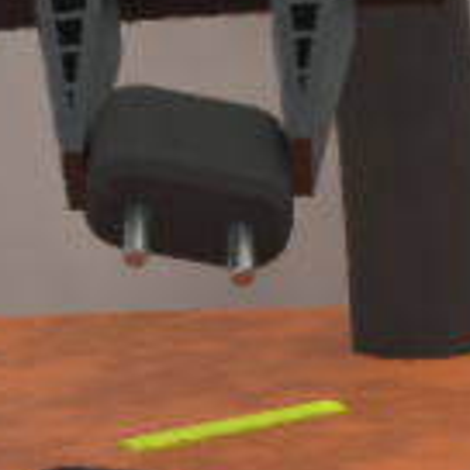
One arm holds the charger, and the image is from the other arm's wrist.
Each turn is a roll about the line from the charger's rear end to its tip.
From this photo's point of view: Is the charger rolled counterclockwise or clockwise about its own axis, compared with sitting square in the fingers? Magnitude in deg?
clockwise, 16.7 degrees
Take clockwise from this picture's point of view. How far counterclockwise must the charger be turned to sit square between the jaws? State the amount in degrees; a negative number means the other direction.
16.7
